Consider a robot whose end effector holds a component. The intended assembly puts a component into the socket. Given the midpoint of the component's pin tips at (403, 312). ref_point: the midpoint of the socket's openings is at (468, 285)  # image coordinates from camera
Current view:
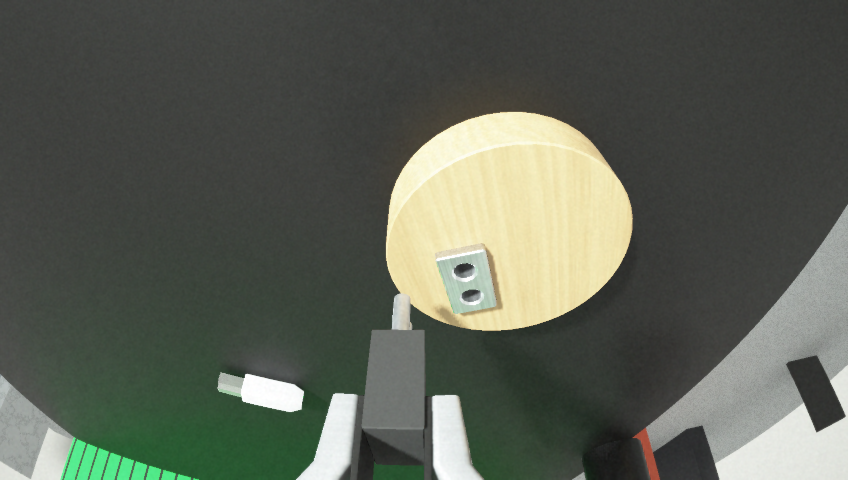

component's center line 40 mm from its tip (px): (397, 439)
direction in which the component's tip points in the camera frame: [0.00, -0.63, 0.78]
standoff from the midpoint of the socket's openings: 8 mm
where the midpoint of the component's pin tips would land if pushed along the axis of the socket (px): (404, 291)
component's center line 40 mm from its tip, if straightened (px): (400, 441)
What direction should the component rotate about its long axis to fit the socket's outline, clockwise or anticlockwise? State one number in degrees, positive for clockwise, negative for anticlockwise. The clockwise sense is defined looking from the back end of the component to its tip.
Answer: -14
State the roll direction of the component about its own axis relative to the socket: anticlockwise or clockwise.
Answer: clockwise
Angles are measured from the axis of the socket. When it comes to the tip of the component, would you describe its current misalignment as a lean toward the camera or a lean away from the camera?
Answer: Away
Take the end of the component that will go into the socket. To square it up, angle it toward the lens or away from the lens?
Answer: Toward the lens
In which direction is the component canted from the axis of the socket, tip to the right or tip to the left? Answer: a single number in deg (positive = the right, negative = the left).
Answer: 1
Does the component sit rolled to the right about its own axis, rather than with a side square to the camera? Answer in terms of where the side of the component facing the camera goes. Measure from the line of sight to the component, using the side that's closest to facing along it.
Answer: no
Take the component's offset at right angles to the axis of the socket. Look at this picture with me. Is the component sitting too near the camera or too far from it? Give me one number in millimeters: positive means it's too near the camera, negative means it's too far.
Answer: -1 mm
